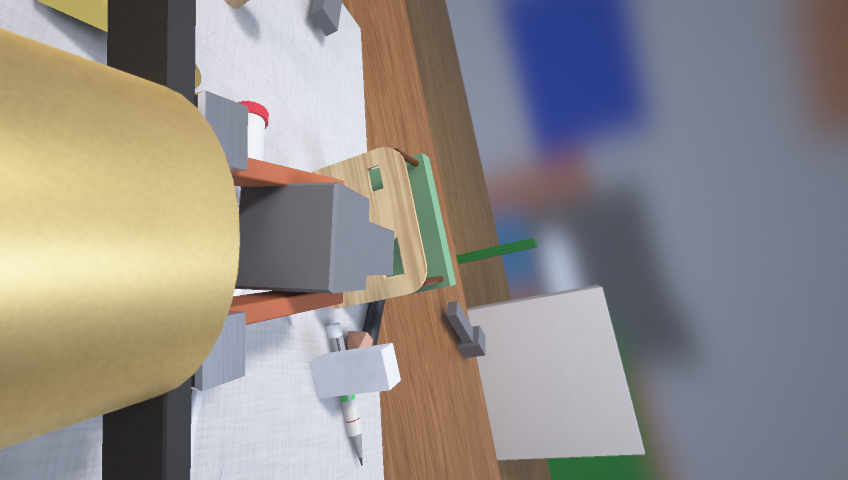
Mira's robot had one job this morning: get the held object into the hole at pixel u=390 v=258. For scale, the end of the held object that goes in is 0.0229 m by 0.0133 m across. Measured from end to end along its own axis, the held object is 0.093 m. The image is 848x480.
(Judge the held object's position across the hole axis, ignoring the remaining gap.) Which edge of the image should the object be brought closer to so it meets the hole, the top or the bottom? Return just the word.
bottom
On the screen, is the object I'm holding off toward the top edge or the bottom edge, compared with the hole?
top
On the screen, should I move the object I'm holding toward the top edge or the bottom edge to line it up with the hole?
bottom
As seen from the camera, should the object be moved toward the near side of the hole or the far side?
far
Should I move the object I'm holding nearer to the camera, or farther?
I should move it farther.
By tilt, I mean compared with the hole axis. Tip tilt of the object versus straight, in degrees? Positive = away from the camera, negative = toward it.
+10°
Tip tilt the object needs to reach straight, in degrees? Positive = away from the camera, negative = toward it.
-10°
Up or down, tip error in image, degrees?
Down 3°
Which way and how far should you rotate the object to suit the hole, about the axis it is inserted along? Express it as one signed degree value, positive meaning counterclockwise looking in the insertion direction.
+14°
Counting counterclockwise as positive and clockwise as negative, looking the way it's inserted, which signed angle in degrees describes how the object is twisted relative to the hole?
-14°
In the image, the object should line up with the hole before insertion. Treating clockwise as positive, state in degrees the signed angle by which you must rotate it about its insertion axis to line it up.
-14°
